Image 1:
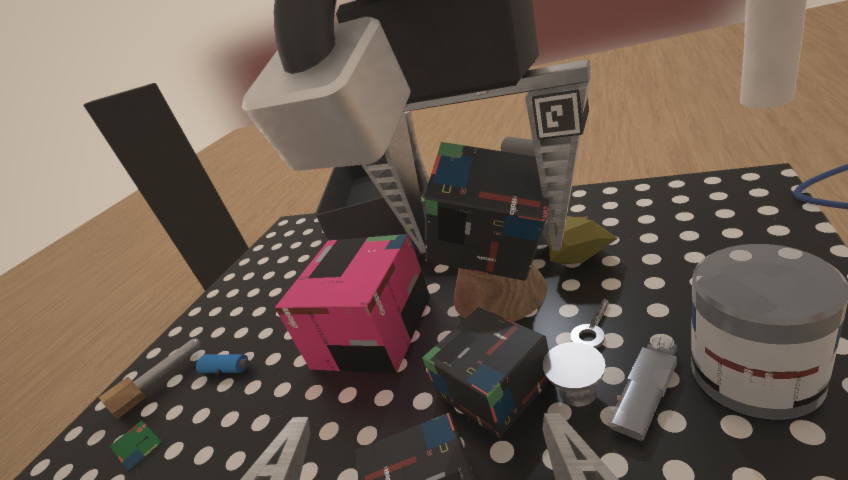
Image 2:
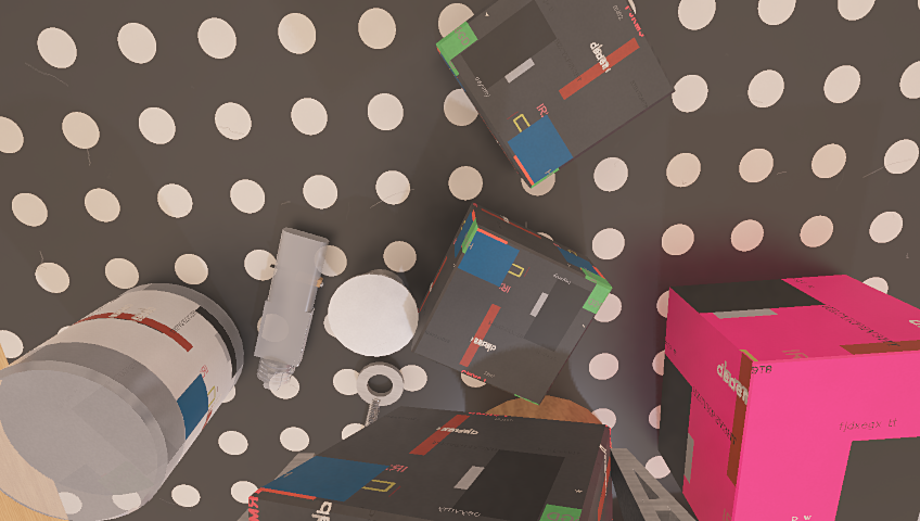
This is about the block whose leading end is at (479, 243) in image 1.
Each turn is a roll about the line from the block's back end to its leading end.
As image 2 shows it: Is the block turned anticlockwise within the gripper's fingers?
No
